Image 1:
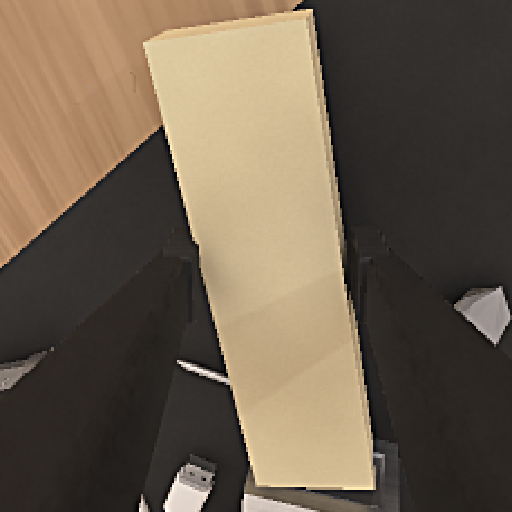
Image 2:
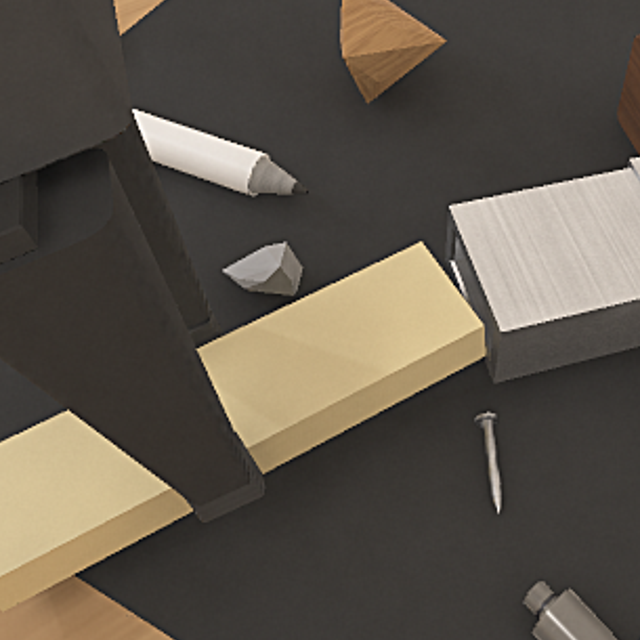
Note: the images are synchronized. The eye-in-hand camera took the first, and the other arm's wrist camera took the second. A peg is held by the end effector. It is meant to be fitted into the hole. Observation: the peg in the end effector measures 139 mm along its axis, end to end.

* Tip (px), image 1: [316, 464]
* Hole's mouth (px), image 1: [324, 467]
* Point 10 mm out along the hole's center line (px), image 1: [326, 448]
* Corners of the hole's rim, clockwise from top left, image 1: [274, 433], [381, 456], [380, 505], [265, 478]
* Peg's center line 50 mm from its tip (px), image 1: [291, 339]
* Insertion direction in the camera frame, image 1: [-0.04, 0.89, 0.46]
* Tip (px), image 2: [452, 297]
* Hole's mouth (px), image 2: [470, 292]
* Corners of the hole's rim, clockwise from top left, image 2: [453, 231], [492, 327], [488, 356], [451, 262]
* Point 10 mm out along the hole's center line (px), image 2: [439, 300]
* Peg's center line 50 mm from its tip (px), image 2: [298, 374]
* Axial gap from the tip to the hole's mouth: 7 mm
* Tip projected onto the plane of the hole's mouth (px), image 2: [474, 292]
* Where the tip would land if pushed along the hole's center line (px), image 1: [314, 477]
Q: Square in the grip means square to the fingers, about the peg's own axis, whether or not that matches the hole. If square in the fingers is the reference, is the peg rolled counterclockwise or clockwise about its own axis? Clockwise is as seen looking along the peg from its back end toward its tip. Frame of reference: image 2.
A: Clockwise
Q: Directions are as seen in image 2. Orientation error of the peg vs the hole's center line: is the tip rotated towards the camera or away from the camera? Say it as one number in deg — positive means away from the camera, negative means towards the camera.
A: 3.5
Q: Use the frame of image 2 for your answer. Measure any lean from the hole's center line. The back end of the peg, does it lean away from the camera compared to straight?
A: No
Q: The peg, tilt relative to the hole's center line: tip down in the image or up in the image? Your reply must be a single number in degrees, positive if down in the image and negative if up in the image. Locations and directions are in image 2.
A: -13.0
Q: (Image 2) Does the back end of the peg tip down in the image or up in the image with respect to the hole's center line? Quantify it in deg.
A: Down, 13.0°
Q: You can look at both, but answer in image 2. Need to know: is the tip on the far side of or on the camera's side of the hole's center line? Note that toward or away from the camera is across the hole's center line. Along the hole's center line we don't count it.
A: Camera's side
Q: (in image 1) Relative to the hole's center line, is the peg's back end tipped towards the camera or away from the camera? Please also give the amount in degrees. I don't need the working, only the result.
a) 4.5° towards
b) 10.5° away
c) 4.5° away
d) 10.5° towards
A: c
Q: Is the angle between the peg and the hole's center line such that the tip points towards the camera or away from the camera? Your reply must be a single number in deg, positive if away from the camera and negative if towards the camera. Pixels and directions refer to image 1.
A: -4.5
